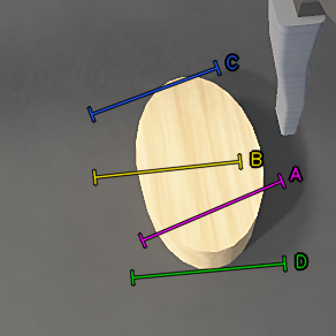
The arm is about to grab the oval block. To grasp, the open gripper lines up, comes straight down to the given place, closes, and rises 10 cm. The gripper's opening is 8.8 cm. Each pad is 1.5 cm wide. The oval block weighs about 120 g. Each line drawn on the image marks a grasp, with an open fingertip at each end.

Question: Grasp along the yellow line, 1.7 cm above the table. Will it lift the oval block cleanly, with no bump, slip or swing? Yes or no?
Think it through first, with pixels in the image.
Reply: Open fingertips: (94, 177) and (240, 161)
Way in: a finger hits the oval block at (250, 137).
Answer: No
